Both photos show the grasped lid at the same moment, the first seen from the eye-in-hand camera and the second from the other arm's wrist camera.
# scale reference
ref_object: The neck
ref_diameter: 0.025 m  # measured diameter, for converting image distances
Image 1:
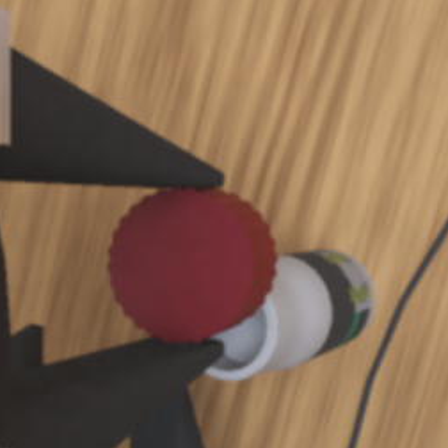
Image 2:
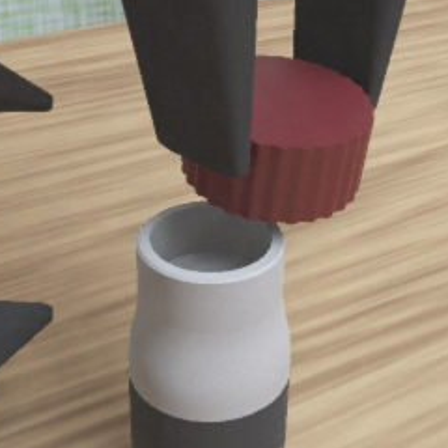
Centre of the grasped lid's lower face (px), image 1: (208, 259)
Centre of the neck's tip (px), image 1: (226, 326)
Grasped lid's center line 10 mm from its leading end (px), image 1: (188, 263)
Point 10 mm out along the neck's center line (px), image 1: (202, 332)
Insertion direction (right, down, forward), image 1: [0.30, 0.00, 0.95]
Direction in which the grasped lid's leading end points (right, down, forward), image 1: [0.18, -0.01, 0.98]
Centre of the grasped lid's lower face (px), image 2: (270, 169)
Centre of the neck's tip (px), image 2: (211, 237)
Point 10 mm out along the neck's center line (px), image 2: (211, 184)
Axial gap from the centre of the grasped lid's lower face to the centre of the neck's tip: 6.8 mm
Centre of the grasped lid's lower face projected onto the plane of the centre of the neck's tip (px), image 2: (268, 202)
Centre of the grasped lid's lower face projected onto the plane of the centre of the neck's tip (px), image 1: (224, 258)
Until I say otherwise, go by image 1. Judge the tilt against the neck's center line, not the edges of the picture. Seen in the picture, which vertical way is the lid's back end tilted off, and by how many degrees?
Down, 2°
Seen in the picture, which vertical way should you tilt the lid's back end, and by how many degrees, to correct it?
Up, 2°
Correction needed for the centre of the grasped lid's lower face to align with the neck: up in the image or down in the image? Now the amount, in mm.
Down, 15.2 mm
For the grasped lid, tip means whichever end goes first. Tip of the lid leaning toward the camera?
No
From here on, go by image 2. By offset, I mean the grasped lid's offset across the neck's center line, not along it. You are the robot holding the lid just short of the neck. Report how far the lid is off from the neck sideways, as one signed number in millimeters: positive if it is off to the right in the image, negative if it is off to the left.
+9.8 mm
